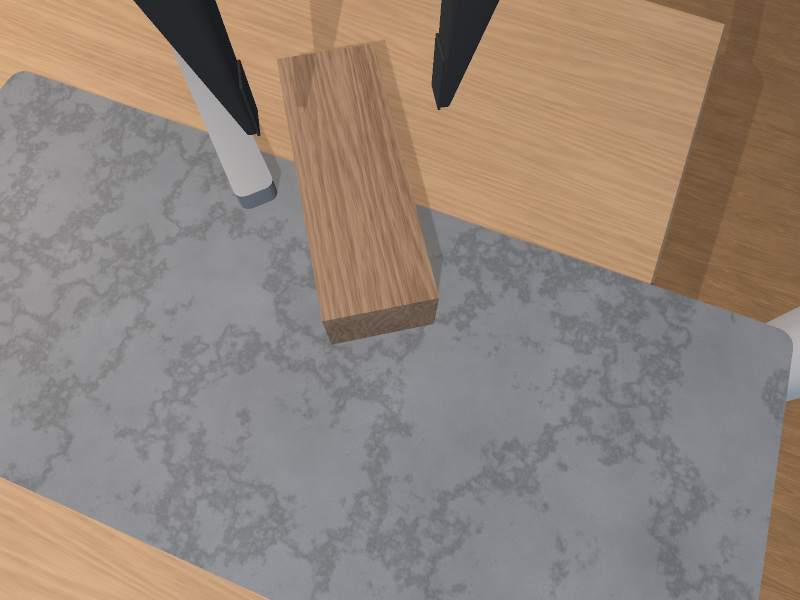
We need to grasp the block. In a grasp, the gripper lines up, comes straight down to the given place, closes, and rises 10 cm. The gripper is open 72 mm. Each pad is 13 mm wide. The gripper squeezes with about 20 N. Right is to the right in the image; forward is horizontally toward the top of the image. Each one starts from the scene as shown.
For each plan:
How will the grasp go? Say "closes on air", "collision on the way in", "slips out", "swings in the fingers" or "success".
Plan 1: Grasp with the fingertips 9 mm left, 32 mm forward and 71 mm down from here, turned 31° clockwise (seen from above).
collision on the way in
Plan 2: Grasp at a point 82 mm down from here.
success
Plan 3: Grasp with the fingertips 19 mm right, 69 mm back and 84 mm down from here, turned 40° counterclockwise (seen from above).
slips out
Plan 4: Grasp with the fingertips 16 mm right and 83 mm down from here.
collision on the way in
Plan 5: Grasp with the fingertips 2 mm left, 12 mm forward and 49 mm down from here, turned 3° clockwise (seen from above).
closes on air
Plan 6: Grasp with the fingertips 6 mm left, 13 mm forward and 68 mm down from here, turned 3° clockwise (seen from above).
success
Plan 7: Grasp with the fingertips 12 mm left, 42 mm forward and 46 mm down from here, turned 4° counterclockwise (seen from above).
closes on air
